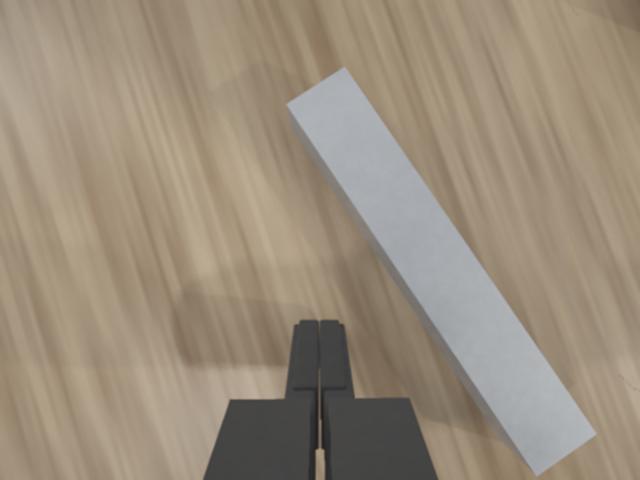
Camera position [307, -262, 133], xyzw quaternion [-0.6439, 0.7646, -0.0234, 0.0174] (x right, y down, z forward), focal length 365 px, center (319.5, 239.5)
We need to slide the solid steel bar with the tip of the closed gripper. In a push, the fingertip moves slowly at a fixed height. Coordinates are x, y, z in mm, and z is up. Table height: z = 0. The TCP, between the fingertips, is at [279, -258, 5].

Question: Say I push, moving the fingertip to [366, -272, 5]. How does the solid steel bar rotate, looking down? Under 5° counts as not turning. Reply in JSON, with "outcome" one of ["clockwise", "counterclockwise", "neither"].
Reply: {"outcome": "clockwise"}
